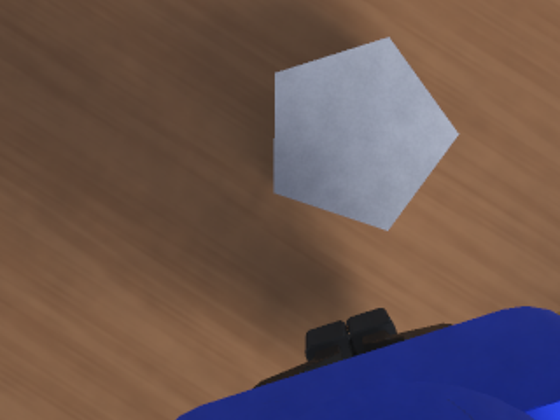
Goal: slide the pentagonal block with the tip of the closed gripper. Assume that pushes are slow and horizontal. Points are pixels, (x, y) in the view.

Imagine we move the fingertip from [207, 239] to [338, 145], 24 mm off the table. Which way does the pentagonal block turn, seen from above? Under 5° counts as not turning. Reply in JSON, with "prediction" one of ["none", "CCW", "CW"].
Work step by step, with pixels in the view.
In the view, it goes mostly right.
The center of mass is at [353, 137].
The push's line passes through the center of mass.
Pushing right, through the center of mass, slides it with almost no turn.
Answer: {"prediction": "none"}
